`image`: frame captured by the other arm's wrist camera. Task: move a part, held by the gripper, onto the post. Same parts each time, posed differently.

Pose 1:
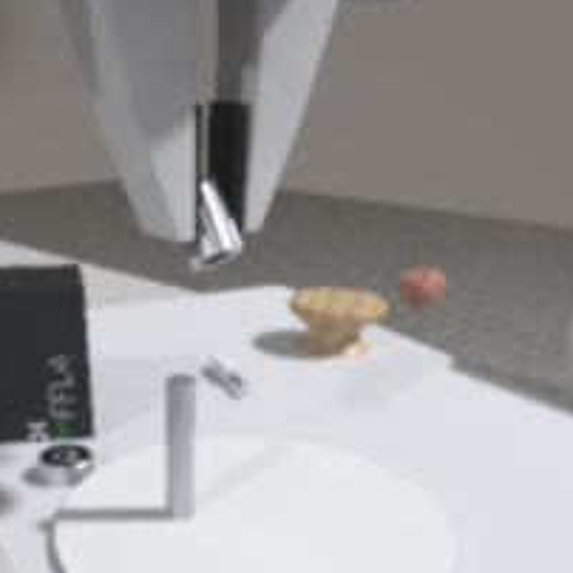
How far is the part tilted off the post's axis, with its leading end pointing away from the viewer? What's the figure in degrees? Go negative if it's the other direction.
-27

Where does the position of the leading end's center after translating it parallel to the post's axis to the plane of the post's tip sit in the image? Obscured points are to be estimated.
(212, 371)

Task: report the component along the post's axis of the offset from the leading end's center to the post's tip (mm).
31.5 mm

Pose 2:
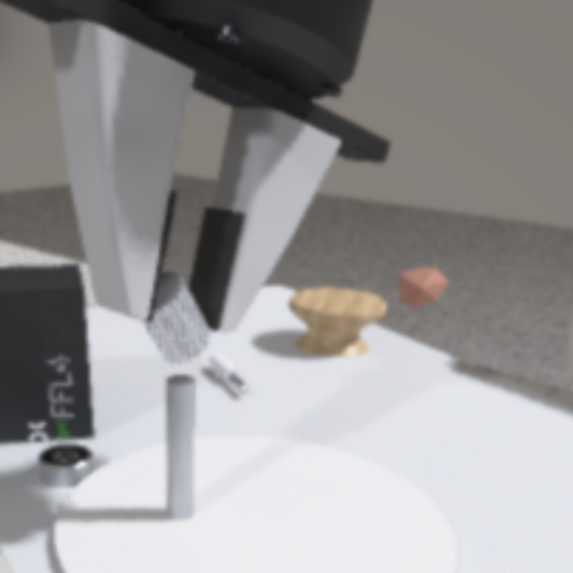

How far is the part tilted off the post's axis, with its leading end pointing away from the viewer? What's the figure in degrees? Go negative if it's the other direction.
26

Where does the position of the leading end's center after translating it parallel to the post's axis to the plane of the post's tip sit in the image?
(186, 382)

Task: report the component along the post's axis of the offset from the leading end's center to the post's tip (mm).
11.1 mm

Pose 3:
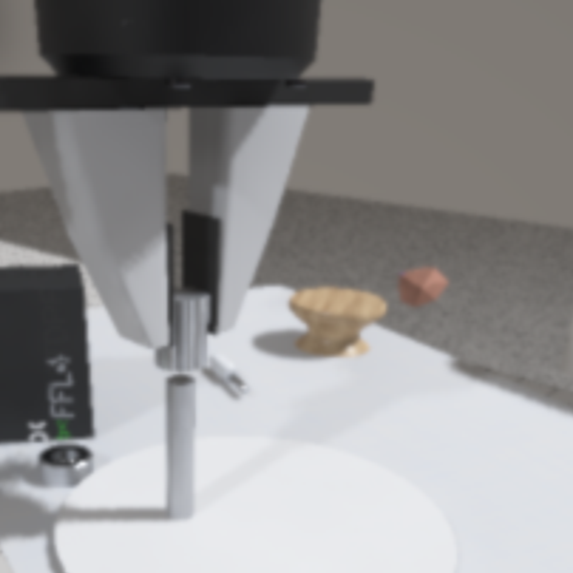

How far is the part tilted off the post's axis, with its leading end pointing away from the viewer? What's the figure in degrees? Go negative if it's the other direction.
0

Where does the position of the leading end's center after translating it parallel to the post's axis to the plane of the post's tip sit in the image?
(180, 379)

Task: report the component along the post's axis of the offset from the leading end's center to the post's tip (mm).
4.8 mm

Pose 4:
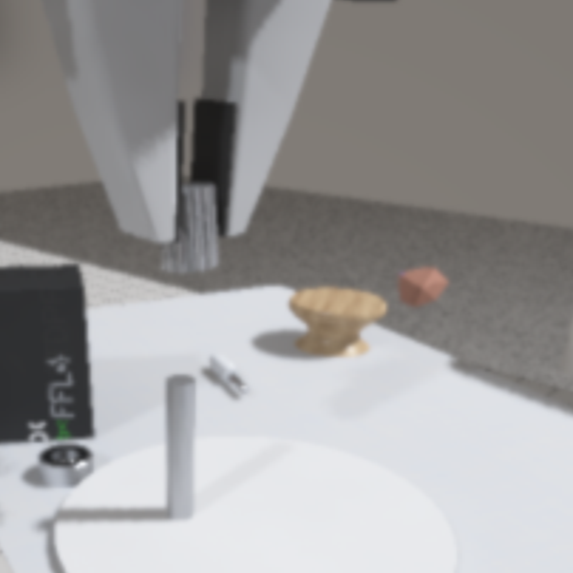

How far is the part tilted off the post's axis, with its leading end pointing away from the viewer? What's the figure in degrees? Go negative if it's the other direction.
0

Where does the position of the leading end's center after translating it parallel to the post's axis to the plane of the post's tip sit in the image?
(190, 376)

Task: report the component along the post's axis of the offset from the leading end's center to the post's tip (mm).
30.5 mm

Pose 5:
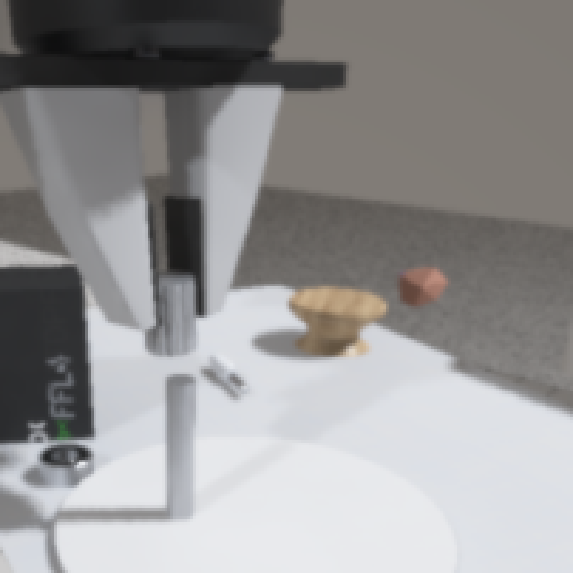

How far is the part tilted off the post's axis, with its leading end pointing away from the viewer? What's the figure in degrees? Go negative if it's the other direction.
2

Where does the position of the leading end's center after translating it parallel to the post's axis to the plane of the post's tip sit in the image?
(171, 375)

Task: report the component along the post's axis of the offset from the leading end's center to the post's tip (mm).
8.2 mm

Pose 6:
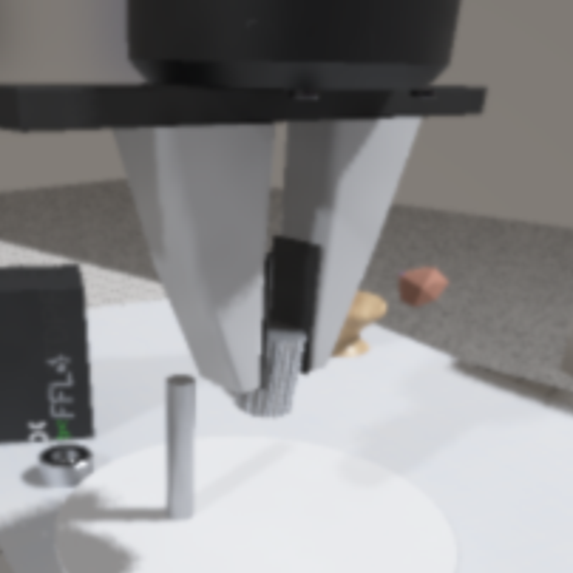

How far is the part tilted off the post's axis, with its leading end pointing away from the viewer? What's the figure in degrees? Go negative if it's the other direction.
3

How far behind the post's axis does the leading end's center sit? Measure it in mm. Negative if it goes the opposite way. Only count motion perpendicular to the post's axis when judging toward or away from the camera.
-26.2

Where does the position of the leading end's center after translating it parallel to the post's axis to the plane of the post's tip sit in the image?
(261, 419)

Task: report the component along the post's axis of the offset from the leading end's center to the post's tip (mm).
3.9 mm

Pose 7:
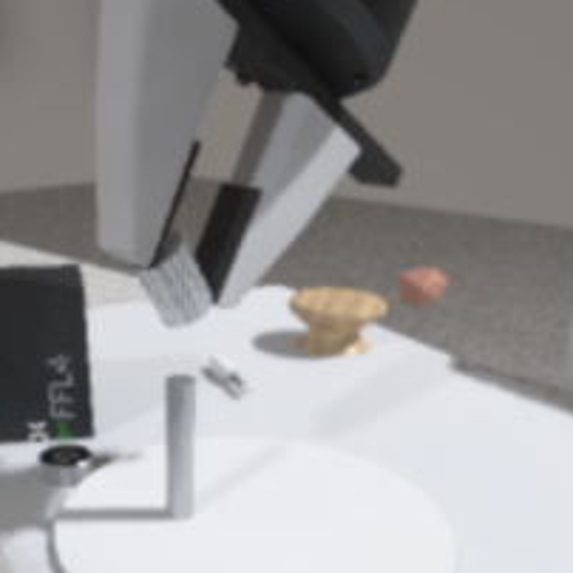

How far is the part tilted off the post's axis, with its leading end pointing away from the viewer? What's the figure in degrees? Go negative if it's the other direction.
22

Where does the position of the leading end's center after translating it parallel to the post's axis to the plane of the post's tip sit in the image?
(186, 383)

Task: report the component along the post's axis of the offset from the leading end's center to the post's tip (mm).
20.8 mm
